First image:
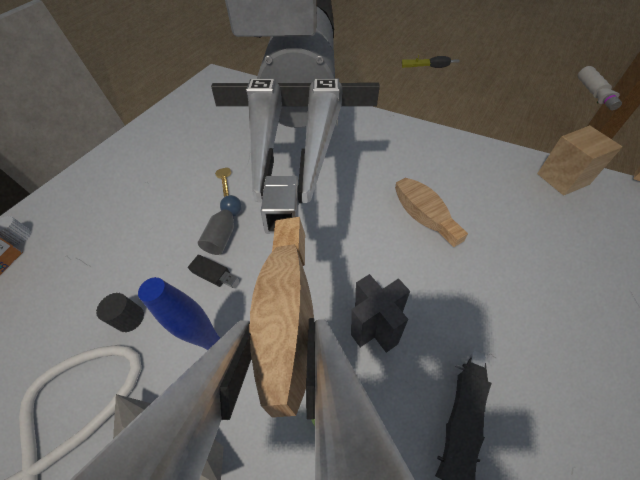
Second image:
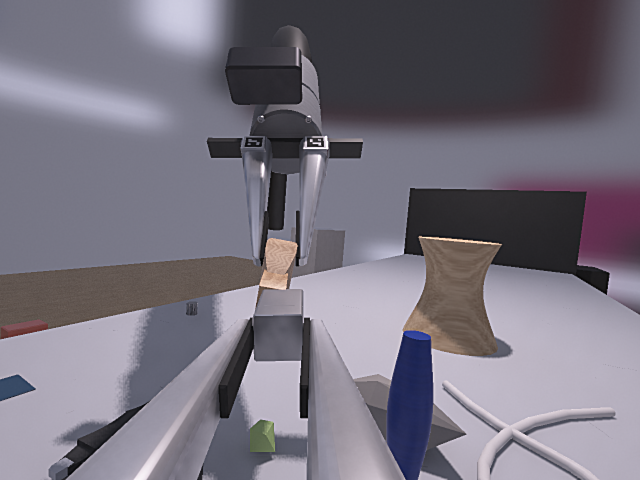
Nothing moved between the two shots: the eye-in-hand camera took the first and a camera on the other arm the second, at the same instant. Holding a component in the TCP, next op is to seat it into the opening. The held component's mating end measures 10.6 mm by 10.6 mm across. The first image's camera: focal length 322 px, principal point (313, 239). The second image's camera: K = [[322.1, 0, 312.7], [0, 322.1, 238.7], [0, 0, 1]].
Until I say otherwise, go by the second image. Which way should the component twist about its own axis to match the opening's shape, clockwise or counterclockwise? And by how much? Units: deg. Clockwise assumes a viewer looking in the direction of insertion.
11° clockwise
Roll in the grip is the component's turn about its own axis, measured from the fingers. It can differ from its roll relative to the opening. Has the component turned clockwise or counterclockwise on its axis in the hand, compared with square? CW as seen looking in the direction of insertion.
counterclockwise
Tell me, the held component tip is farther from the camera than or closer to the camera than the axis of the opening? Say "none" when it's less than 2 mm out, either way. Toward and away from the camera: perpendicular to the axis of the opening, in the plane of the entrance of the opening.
none
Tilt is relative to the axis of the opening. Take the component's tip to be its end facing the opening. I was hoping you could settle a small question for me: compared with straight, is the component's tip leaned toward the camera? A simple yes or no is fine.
No
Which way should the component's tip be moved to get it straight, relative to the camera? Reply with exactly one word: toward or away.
toward
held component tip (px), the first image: (290, 227)
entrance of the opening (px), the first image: (279, 222)
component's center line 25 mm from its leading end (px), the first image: (287, 271)
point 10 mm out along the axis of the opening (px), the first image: (278, 239)
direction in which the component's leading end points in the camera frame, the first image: [-0.01, -0.71, 0.70]
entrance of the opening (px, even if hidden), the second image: (283, 308)
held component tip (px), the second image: (270, 299)
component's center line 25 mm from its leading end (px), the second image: (275, 277)
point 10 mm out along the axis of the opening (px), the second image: (284, 299)
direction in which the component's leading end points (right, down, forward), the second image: [0.03, 0.24, -0.97]
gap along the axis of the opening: 4.5 mm
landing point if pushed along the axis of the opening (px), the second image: (269, 304)
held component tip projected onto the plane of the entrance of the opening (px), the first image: (291, 219)
